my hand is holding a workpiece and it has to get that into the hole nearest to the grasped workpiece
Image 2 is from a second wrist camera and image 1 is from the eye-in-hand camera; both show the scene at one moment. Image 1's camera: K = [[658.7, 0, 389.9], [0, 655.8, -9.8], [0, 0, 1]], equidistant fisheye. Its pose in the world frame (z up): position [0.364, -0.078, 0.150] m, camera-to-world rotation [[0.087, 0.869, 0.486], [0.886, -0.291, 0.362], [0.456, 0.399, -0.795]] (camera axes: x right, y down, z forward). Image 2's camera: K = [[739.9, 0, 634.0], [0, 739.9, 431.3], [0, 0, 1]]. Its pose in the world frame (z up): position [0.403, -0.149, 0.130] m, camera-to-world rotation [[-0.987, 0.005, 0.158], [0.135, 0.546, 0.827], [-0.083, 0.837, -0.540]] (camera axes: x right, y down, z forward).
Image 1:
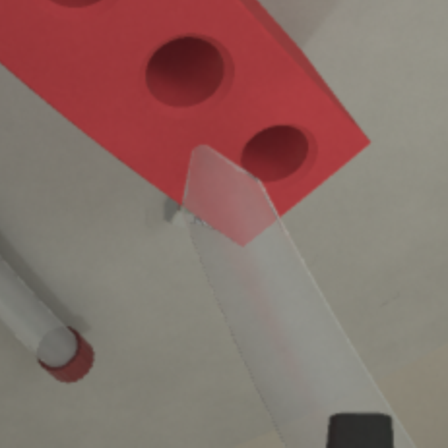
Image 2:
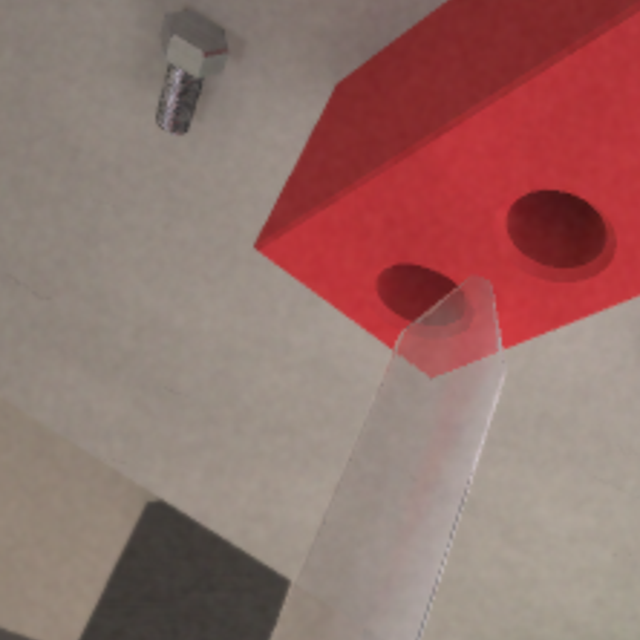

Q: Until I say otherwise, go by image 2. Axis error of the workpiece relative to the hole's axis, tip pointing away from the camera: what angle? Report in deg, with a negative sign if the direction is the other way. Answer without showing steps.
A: -3

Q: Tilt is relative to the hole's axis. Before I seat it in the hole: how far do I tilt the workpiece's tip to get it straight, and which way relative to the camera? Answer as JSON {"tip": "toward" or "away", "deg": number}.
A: {"tip": "away", "deg": 3}

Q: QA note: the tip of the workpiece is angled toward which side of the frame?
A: Right
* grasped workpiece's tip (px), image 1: [201, 152]
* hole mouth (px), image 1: [186, 77]
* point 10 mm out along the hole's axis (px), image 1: [198, 106]
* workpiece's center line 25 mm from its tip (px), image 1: [248, 256]
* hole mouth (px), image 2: [555, 238]
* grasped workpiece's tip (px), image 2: [479, 284]
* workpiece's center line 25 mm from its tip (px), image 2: [424, 433]
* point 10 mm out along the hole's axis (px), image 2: [545, 287]
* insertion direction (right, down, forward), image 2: [0.08, -0.84, 0.54]
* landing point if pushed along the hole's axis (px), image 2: [494, 229]
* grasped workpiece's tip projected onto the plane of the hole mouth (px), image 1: [187, 117]
